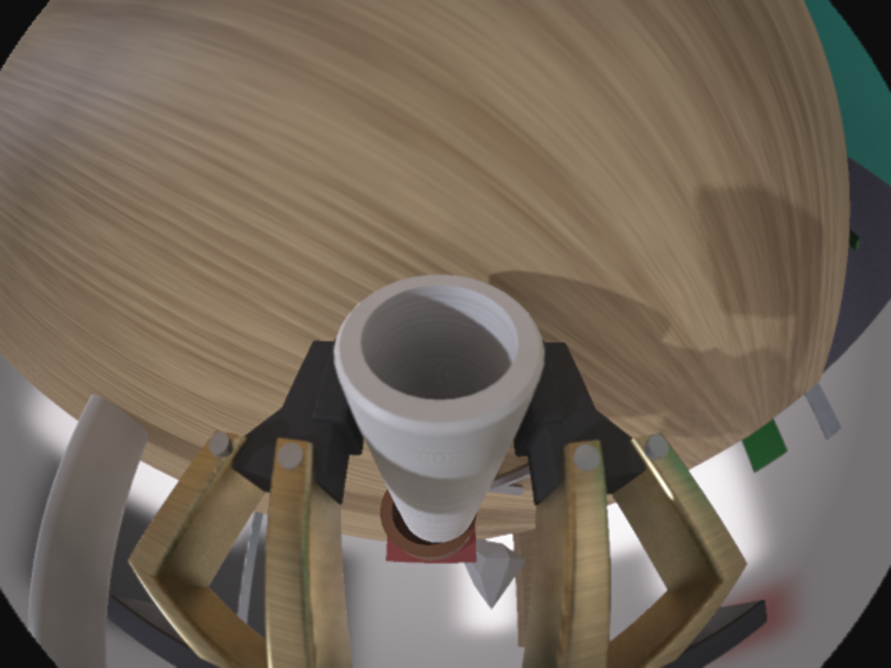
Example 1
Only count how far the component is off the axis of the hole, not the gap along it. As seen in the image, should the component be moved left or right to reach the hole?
Left
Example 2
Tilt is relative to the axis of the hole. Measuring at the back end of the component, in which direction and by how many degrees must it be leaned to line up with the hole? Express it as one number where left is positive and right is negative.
+2°
